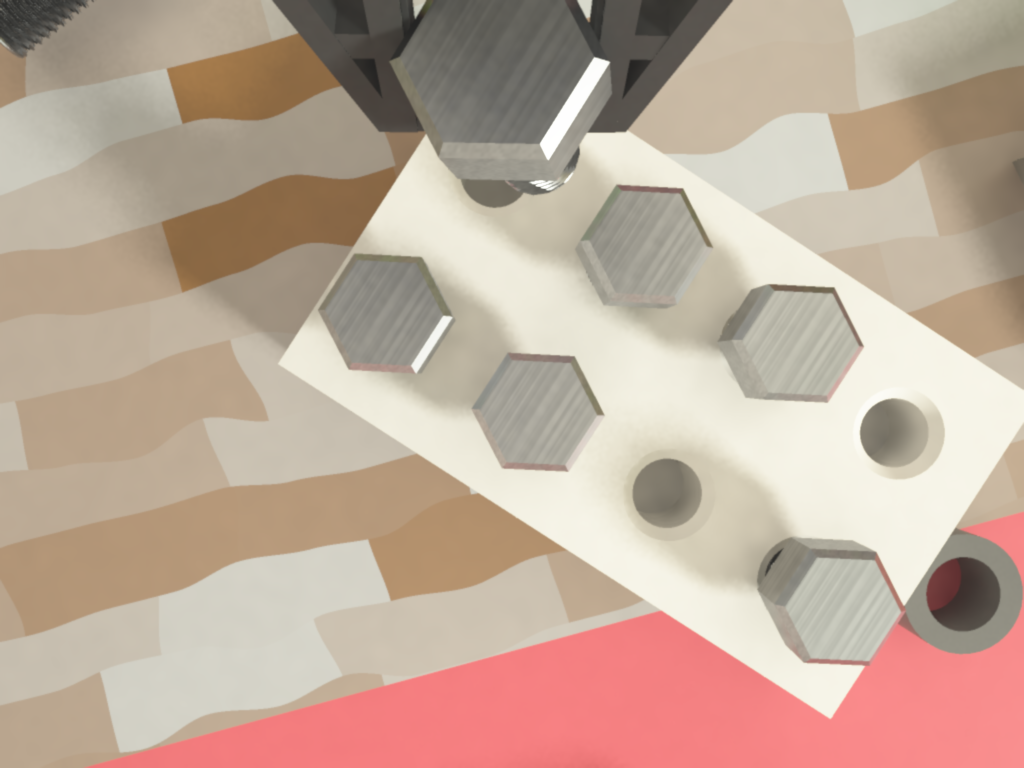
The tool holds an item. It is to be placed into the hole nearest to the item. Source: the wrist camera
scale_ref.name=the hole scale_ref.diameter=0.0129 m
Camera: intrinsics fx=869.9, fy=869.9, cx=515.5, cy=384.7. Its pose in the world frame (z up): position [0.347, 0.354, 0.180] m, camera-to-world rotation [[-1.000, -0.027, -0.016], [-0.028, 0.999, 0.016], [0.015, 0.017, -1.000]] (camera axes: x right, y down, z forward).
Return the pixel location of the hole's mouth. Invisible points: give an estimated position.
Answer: [495, 170]
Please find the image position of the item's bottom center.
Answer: [537, 153]
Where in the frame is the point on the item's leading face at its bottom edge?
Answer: [537, 195]
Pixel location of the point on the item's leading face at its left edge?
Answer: [496, 154]
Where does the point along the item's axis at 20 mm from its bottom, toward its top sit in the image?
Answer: [518, 110]
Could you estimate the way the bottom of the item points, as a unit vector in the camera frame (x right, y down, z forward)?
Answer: [0.13, -0.02, 0.99]
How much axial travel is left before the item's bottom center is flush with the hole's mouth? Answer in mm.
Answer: Unclear when looking along the axis: about 34 to 51 mm. A look from the side would help.
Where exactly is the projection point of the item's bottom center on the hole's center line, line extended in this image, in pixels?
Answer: [492, 107]
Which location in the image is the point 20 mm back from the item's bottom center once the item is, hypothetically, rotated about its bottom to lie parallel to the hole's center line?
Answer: [544, 109]
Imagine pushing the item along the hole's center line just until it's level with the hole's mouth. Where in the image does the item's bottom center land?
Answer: [529, 204]
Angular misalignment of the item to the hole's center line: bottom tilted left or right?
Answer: Right
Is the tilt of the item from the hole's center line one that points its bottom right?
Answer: Yes
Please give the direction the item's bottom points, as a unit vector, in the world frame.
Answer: [-0.15, 0.00, -0.99]
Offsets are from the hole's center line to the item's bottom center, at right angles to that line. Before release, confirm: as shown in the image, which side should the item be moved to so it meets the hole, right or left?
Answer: Left
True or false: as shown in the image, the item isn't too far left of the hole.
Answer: True
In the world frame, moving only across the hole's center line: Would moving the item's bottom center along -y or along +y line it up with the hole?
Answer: -y
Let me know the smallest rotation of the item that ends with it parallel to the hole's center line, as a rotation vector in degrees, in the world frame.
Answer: [0, -8, 0]
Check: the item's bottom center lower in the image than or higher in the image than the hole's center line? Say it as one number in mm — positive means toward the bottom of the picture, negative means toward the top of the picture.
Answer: 6.2
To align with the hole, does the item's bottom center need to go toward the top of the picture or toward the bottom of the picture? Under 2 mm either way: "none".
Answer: Up
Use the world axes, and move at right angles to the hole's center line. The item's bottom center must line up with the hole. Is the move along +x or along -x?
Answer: +x
